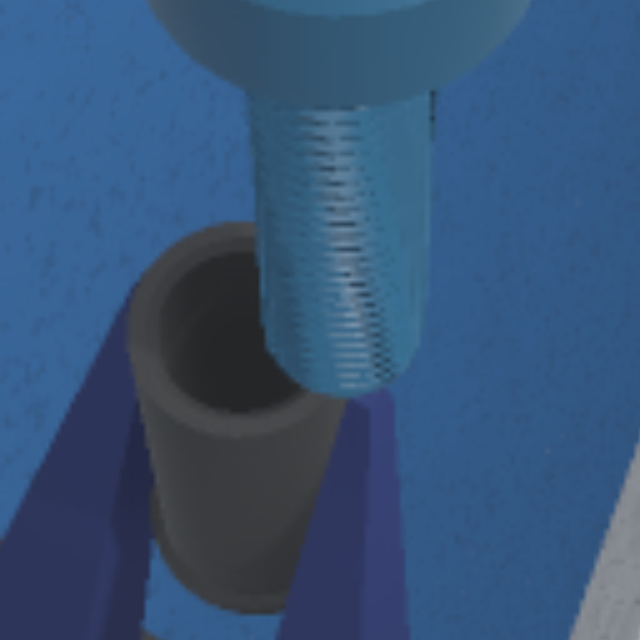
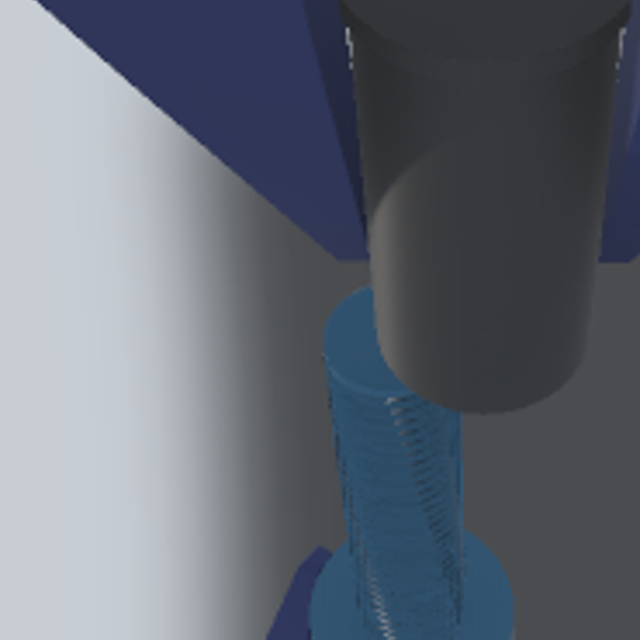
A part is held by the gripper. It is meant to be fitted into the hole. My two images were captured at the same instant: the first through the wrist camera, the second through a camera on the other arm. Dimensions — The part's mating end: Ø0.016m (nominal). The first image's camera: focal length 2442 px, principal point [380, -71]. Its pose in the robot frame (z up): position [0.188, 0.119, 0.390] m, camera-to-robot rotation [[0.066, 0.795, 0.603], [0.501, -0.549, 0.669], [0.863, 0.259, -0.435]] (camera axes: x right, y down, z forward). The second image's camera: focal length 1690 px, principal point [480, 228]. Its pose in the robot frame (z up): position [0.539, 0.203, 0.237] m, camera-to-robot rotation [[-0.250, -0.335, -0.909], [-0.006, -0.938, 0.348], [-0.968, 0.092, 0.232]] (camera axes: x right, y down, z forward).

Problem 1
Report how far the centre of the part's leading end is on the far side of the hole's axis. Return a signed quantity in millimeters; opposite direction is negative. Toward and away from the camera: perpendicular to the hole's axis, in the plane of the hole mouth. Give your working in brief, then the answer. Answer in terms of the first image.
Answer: The first image: tip at [344, 324], hole at [241, 326]
The second image: tip at [390, 335], hole at [484, 320]
Let g be the gap along the axis, d the offset away from the first image's camera, and s the offset to the right in the first image
s ≈ 10.3 mm
In the first image it looks -1.0 mm out along the axis: 0.38 g + 0.92 d - 0.05 s = -1.0
In the second image it looks 1.8 mm out along the axis: 0.55 g - 0.68 d - 0.48 s = 1.8
Solving: g = 7.7 mm, d = -3.7 mm
Final answer: -3.7

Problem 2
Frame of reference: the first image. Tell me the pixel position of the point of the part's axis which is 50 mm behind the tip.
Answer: [341, 84]

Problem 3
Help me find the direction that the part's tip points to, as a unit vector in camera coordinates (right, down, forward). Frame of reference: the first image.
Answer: [-0.01, 0.52, 0.85]

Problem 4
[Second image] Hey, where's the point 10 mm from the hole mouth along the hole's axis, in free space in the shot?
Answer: [483, 369]

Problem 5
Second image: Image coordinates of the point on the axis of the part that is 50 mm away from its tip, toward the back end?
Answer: [406, 534]

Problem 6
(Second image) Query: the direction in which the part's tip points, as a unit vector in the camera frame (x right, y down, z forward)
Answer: [0.00, -0.59, -0.80]

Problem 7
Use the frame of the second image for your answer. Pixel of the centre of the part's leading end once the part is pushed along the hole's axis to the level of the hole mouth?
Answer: [387, 297]

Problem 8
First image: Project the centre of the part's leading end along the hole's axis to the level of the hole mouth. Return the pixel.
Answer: [344, 354]
